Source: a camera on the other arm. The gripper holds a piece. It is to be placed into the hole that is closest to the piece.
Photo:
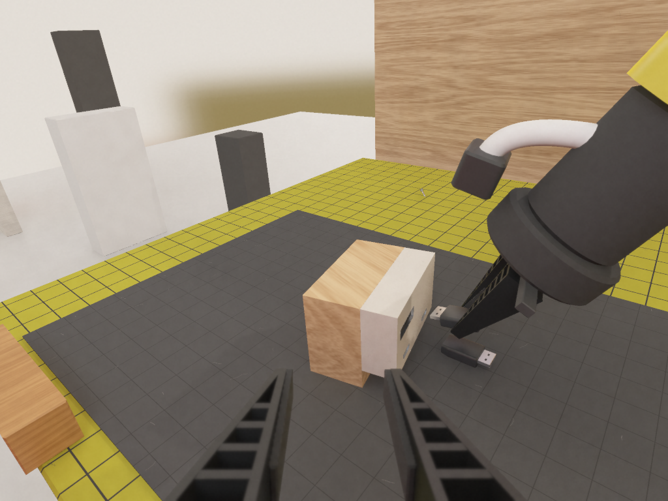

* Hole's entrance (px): (423, 315)
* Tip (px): (433, 313)
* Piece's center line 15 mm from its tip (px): (452, 316)
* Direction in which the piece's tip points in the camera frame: [-0.77, -0.09, 0.63]
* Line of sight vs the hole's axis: 79.2°
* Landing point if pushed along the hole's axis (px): (424, 310)

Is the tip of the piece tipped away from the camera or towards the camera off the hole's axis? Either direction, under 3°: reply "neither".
Away

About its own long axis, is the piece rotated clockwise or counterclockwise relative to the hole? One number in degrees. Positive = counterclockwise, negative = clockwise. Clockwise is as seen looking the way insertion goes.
0.0

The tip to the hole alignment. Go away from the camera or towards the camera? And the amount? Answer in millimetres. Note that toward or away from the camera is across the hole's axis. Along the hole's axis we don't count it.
Unclear from this view: probably between 10.0 mm towards and 7.0 mm away. I'd look again from closer, or from another side.
